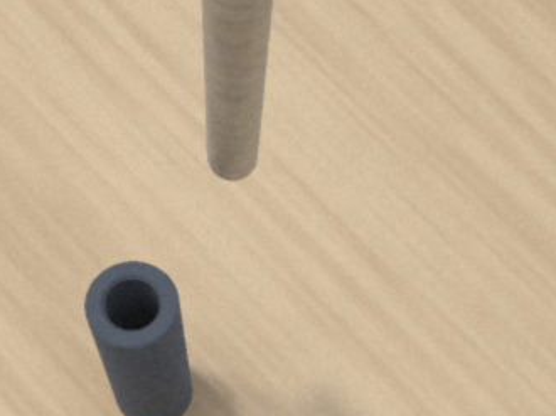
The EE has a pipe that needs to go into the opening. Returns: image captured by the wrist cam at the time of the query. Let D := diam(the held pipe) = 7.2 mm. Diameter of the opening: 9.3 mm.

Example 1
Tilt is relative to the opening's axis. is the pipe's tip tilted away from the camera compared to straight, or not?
yes
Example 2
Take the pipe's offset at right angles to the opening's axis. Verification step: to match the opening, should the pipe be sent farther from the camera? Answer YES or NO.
NO
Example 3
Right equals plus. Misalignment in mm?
18.3 mm
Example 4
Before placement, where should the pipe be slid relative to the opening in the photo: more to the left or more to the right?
It should be slid more to the left.
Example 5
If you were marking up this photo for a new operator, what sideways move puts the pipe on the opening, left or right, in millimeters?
Left, 18.3 mm
